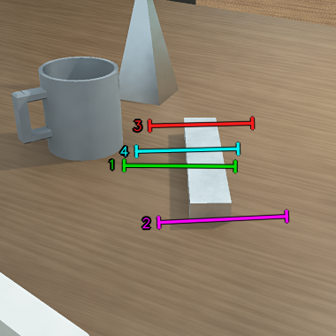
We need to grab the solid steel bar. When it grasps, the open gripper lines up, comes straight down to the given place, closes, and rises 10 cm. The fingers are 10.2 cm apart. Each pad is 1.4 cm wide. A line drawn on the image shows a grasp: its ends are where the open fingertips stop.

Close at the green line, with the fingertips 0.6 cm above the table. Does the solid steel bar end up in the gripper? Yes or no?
Yes
